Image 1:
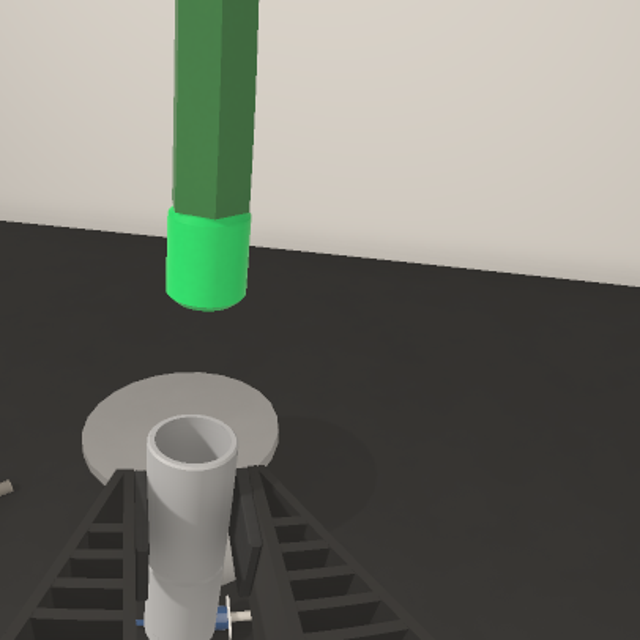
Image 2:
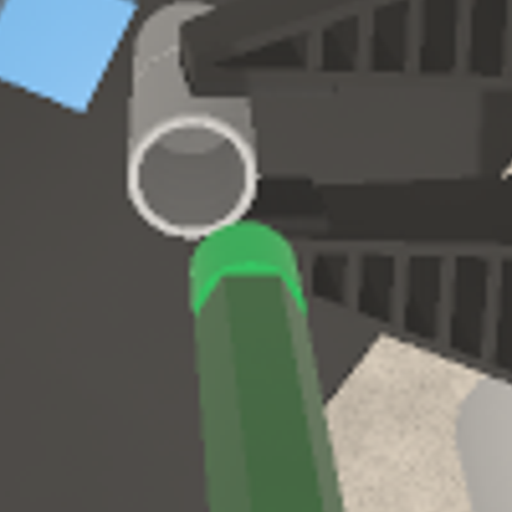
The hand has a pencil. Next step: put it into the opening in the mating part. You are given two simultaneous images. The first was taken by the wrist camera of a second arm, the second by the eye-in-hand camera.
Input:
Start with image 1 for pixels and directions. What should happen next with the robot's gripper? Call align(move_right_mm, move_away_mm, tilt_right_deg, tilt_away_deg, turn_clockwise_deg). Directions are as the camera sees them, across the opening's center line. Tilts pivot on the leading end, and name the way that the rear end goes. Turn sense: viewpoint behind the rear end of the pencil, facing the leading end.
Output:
align(-0.7, 4.9, 0, 1, 0)
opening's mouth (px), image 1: (193, 439)
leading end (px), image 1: (205, 296)
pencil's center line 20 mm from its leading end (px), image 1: (211, 152)
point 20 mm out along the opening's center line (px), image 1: (199, 333)
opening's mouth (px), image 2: (192, 177)
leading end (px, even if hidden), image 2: (243, 268)
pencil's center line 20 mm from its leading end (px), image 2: (254, 347)
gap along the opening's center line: 28.3 mm
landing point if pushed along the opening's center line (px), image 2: (234, 177)
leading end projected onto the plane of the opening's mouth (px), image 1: (196, 458)
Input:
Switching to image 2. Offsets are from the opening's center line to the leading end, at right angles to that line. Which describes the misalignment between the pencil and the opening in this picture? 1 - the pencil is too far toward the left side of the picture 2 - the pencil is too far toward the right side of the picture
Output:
2
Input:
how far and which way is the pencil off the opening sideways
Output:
4.9 mm right
